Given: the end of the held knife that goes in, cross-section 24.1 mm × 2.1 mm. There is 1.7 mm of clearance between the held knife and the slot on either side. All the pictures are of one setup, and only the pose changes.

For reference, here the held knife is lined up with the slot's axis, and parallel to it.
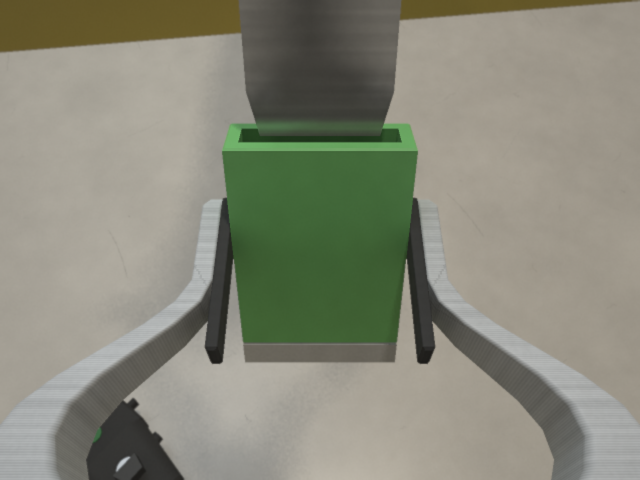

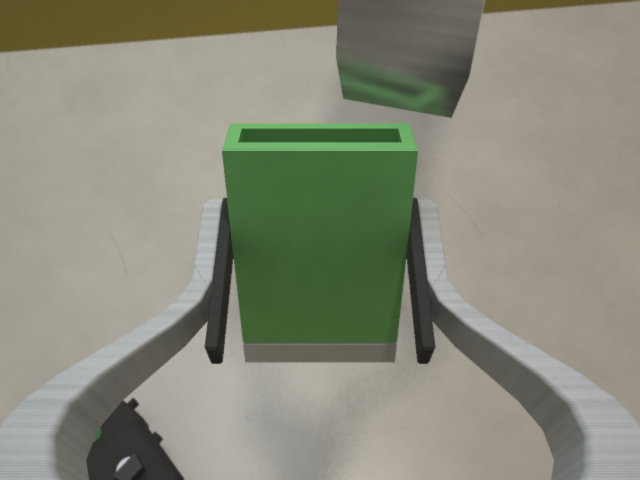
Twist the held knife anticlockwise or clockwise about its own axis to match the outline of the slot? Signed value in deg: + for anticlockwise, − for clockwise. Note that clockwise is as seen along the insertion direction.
20
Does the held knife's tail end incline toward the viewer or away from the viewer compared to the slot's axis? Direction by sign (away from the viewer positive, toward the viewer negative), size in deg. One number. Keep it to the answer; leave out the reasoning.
0
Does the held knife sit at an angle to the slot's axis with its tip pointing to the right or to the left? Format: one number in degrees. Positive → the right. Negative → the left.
-2
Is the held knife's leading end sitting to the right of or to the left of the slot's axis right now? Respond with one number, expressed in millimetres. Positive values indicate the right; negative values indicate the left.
13.4
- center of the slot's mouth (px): [319, 135]
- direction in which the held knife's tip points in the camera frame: [-0.04, 0.81, 0.58]

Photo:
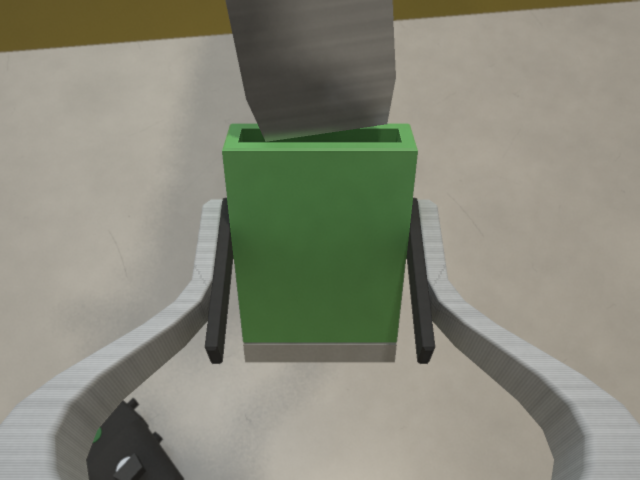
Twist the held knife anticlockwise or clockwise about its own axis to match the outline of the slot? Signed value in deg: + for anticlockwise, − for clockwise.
-4
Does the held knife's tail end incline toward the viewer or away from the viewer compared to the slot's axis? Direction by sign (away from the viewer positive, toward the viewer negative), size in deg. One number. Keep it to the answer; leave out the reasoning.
0
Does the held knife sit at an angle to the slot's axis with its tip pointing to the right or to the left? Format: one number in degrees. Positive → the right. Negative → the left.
7
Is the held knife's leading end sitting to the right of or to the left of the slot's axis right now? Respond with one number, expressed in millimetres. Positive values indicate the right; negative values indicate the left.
1.1
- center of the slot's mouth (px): [319, 135]
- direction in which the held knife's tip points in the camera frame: [0.12, 0.80, 0.58]

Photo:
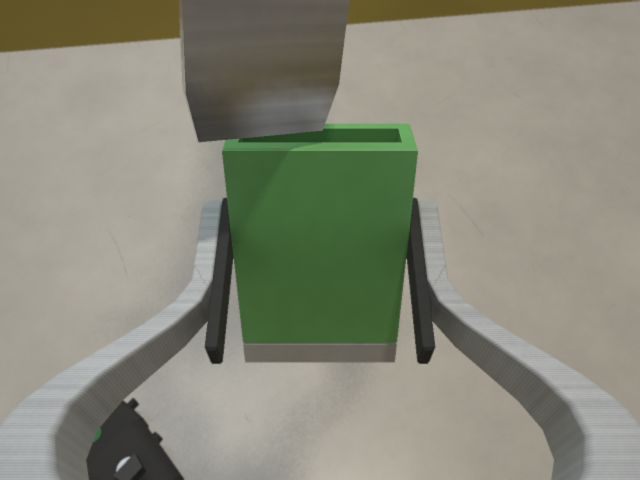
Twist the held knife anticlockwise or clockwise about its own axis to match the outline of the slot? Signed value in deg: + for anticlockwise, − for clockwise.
-23
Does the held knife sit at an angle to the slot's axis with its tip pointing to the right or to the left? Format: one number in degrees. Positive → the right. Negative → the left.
-6
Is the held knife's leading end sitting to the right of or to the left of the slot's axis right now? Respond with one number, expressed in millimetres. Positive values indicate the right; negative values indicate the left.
-9.5
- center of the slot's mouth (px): [319, 135]
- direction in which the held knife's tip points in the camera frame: [-0.10, 0.81, 0.58]

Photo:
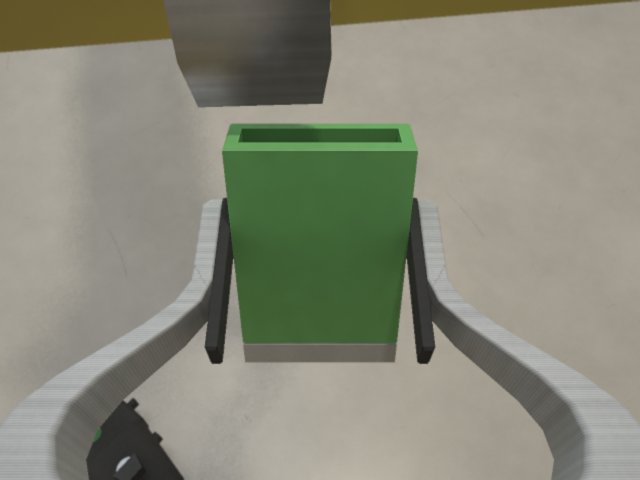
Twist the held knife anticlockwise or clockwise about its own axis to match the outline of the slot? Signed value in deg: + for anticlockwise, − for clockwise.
1
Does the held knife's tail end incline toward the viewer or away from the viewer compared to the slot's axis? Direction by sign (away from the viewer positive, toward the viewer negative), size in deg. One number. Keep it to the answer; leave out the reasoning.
-5
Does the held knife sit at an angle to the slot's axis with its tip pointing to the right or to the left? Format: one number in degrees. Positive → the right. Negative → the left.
3
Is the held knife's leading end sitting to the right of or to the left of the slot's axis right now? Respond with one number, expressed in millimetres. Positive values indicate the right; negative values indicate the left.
-9.9
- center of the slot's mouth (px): [319, 135]
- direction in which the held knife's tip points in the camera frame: [0.04, 0.76, 0.65]

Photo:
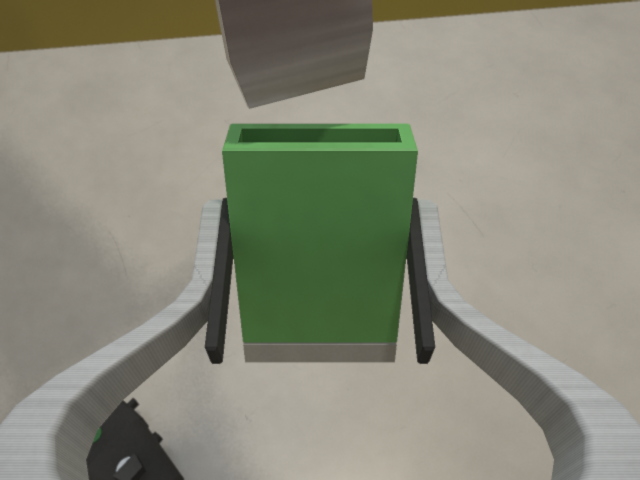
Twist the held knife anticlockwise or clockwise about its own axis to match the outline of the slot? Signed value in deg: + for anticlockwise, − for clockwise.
-24
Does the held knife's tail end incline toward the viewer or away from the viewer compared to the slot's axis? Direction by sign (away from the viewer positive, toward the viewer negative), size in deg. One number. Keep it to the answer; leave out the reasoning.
0
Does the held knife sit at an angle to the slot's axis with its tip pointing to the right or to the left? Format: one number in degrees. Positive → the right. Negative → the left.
5
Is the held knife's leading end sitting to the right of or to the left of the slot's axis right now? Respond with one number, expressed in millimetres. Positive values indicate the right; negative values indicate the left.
-2.1
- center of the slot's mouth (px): [319, 135]
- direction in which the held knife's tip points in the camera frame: [0.09, 0.81, 0.58]

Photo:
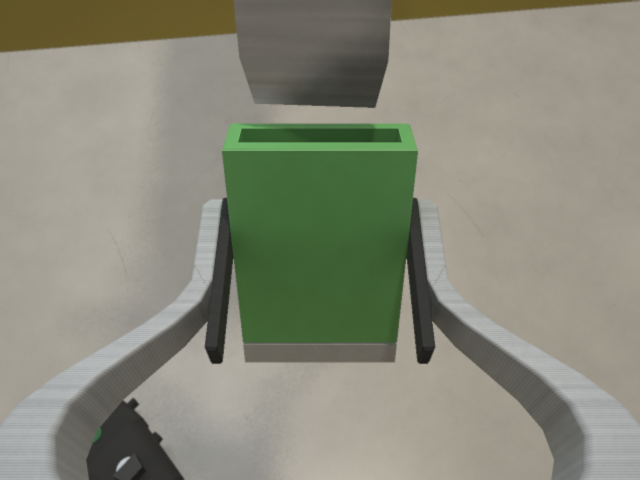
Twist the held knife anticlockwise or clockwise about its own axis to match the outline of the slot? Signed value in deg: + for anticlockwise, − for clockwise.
7
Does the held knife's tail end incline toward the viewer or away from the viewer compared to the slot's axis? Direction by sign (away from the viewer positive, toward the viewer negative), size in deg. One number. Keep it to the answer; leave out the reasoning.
0
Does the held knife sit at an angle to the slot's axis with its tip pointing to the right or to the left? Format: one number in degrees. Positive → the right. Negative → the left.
1
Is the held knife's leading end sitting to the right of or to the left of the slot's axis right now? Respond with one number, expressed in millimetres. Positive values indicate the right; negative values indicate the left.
-0.9
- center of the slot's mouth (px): [319, 135]
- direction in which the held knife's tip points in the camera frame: [0.02, 0.81, 0.58]

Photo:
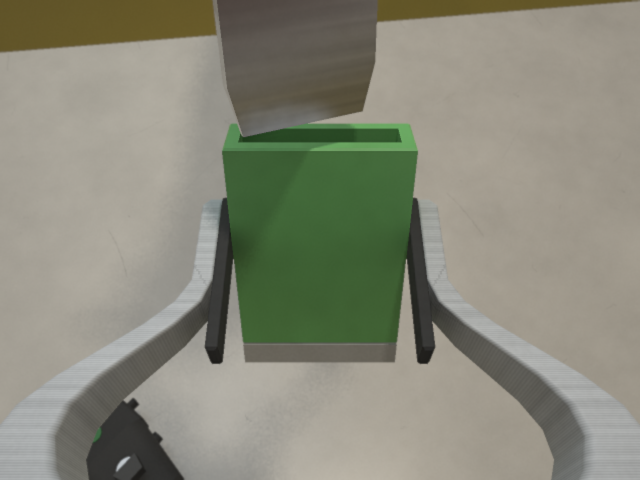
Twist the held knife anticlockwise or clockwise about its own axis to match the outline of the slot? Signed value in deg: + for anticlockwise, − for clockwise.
-25
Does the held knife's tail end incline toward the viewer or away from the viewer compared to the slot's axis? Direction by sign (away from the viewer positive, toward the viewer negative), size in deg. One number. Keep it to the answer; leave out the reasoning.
0
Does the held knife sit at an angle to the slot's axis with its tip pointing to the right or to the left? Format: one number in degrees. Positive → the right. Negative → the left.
1
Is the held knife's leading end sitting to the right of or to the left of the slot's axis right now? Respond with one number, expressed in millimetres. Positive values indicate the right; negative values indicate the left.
-2.6
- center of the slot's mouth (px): [319, 135]
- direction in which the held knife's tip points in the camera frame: [0.02, 0.81, 0.58]
